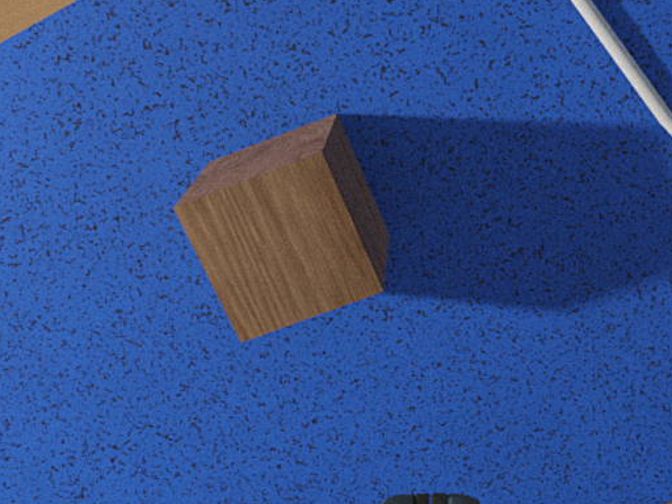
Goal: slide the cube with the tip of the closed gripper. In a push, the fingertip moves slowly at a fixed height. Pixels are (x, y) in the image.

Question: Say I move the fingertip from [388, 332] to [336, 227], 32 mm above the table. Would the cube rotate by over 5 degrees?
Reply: Yes.
